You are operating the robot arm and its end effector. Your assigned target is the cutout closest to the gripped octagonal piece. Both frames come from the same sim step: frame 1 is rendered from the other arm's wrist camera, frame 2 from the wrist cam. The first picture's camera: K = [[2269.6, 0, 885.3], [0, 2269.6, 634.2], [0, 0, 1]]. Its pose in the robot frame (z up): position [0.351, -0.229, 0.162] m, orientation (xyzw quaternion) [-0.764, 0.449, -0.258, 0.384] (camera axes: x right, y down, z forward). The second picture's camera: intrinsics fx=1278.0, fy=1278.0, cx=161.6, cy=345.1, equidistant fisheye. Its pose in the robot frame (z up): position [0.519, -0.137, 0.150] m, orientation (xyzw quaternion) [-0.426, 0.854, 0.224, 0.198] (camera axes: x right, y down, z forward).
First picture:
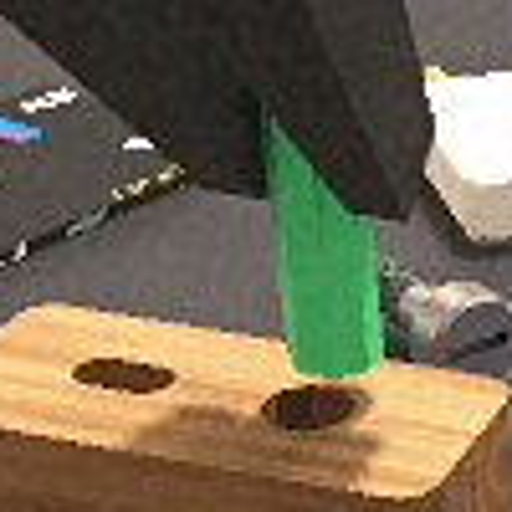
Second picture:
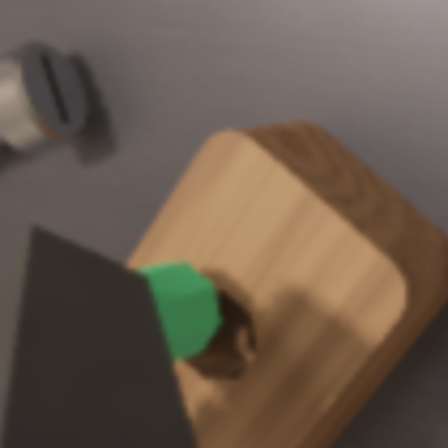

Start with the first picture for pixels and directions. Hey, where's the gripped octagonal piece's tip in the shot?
(336, 357)

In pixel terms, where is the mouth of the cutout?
(307, 407)

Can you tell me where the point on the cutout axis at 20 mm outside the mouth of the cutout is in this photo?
(291, 260)

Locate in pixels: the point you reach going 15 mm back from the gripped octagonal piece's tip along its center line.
(324, 246)

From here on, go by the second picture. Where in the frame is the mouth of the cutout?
(214, 335)

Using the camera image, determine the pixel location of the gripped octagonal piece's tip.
(178, 307)

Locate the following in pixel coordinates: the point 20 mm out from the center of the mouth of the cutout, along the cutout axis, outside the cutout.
(122, 374)

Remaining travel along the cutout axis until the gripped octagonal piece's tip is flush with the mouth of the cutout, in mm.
5.4 mm

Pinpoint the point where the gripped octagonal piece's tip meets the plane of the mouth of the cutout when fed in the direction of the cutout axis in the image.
(201, 298)

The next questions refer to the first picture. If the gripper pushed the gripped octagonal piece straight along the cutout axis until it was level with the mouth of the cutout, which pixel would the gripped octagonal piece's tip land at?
(340, 395)

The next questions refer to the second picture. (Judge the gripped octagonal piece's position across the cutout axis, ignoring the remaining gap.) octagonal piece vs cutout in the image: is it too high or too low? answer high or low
high

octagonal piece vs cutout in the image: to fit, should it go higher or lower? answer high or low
low

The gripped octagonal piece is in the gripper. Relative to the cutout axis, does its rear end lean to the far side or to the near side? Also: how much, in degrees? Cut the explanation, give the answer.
1 degree to the far side
